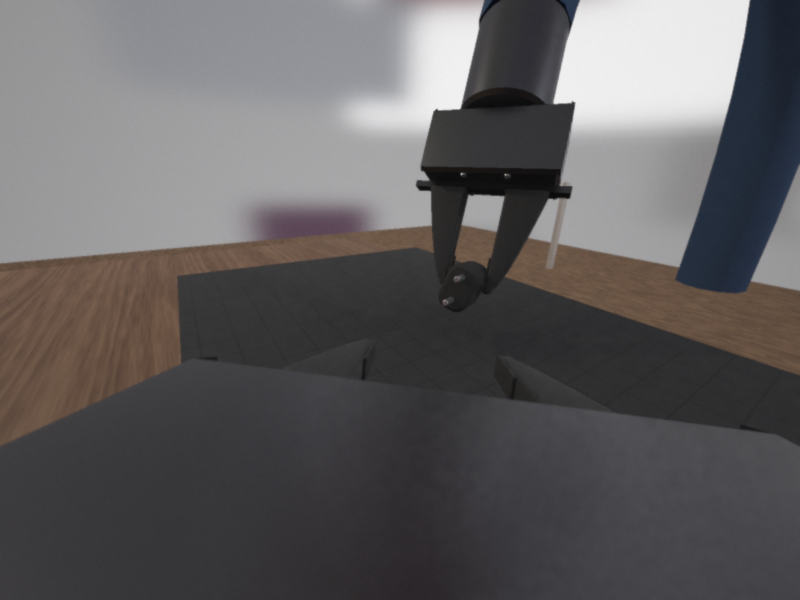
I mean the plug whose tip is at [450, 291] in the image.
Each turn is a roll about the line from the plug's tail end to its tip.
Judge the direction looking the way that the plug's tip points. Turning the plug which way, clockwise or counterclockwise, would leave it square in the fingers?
clockwise
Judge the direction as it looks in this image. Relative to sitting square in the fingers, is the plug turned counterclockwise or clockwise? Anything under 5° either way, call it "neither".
clockwise
